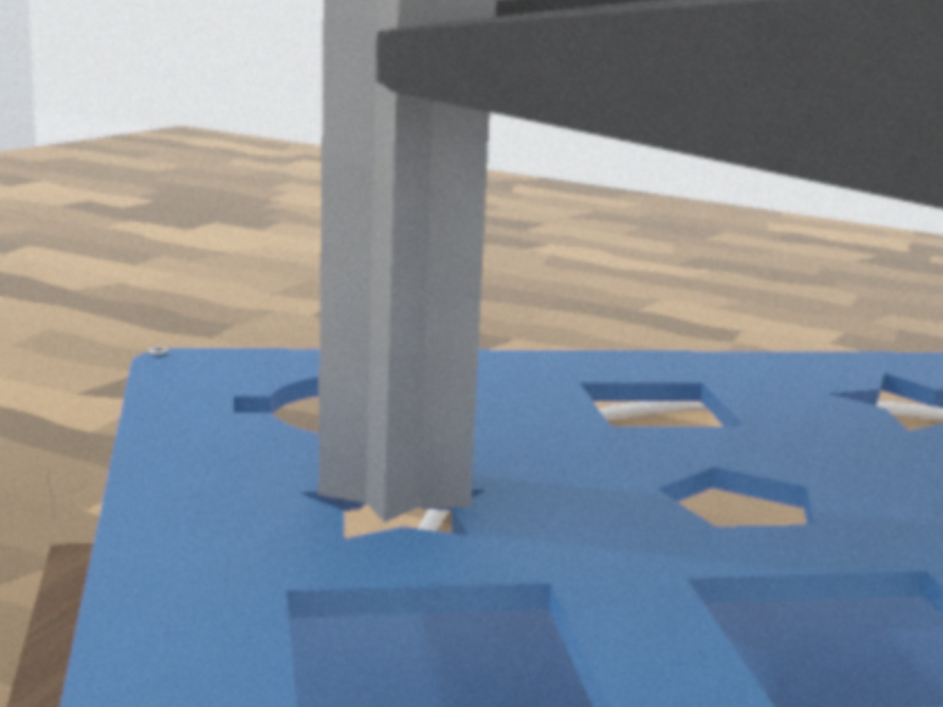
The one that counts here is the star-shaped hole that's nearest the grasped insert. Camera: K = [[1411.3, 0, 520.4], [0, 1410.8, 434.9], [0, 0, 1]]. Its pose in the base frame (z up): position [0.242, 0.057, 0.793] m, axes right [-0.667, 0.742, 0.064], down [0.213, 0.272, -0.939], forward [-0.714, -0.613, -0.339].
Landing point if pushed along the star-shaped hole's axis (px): (398, 492)
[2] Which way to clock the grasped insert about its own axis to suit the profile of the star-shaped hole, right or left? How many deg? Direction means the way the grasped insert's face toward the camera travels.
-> Left, 20°
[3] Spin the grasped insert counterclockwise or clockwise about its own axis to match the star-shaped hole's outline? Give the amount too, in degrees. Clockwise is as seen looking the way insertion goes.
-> Clockwise, 20°
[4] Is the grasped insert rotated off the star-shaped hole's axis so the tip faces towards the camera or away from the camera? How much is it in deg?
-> 0°
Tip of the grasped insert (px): (398, 491)
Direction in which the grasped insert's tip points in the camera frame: [-0.06, 0.94, 0.34]
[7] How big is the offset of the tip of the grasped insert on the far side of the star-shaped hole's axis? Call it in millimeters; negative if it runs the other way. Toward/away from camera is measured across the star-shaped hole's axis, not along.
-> +4.7
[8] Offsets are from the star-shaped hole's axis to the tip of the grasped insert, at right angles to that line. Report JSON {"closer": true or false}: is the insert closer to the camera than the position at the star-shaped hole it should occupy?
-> {"closer": false}
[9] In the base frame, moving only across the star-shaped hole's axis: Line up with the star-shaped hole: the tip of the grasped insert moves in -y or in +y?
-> +y
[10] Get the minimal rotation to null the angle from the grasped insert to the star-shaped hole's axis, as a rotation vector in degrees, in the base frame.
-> [0, 0, 0]
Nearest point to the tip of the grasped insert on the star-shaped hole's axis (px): (397, 502)
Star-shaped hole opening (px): (396, 503)
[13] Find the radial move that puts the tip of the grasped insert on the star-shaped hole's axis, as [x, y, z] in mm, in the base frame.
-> [3.4, 3.2, 0.0]
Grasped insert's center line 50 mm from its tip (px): (407, 204)
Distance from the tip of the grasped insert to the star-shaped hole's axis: 4.7 mm
